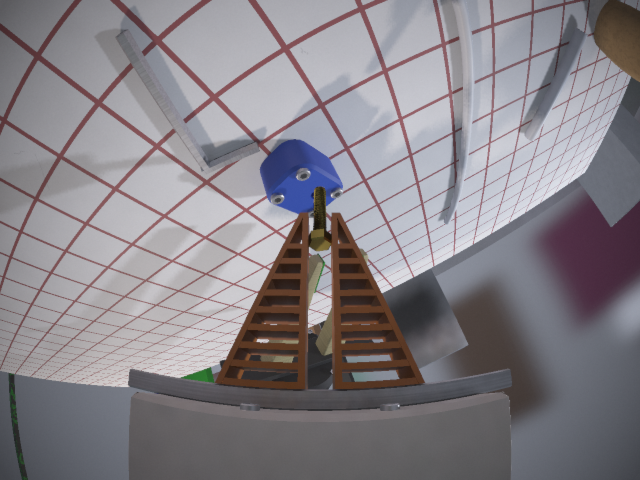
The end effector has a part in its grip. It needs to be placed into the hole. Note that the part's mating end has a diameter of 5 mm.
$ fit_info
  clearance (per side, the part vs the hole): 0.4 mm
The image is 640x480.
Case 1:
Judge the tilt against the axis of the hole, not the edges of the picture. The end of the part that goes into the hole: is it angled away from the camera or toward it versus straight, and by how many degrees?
Away from the camera, 12°
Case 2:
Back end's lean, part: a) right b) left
b
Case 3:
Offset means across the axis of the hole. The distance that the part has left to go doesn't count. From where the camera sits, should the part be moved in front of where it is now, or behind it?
behind
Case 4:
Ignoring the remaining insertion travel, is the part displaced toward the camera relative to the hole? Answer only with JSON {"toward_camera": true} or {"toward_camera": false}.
{"toward_camera": true}
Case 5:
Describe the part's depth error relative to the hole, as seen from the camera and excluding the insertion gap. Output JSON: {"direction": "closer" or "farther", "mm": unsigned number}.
{"direction": "closer", "mm": 12}
